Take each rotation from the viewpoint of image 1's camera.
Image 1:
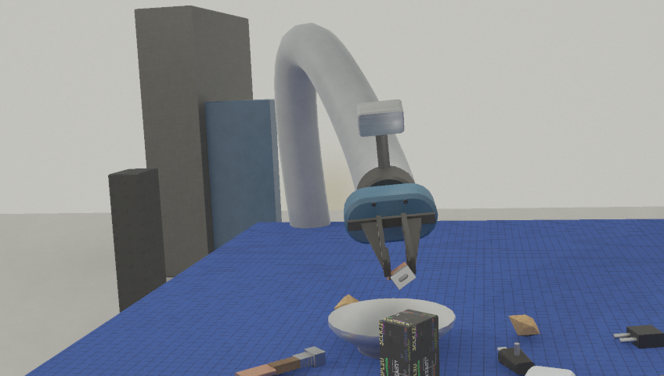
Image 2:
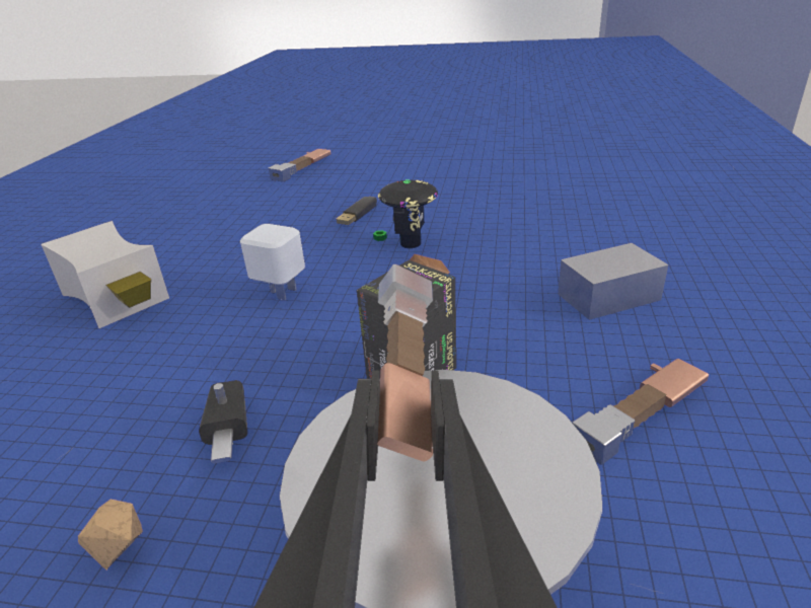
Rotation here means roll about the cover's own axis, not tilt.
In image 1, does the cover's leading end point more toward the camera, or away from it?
Toward
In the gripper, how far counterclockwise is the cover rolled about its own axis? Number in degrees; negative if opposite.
30.8
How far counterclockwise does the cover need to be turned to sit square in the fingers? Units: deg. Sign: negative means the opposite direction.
-30.8
